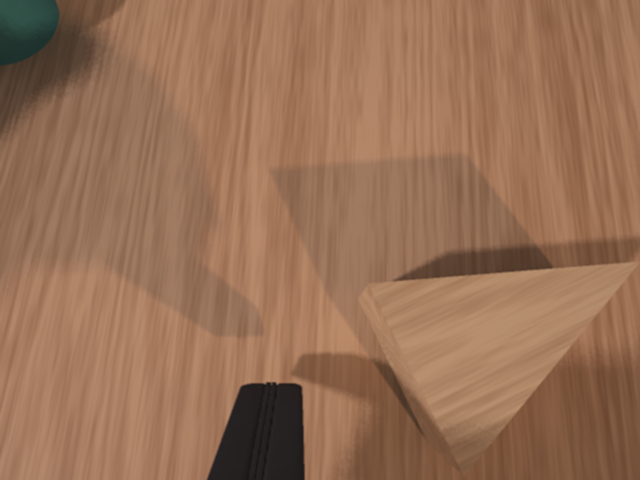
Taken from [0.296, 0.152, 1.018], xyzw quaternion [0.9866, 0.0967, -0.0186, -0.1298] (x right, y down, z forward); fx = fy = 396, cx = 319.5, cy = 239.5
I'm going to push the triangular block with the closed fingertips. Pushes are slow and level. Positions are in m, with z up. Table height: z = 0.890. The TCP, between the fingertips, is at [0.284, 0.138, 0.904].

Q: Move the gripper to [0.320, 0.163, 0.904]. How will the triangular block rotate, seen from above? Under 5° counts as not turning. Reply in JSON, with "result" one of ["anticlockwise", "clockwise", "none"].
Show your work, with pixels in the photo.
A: The push goes from [272, 390] to [415, 323].
In the photo, it goes mostly right.
The center of mass is at [468, 336].
The push's line passes above the center of mass.
Pushing right, above the center of mass, turns it clockwise.
Answer: {"result": "clockwise"}

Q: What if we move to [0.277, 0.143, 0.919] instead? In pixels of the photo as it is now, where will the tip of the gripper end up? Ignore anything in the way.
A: [240, 368]

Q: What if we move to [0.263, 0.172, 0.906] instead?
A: [224, 254]
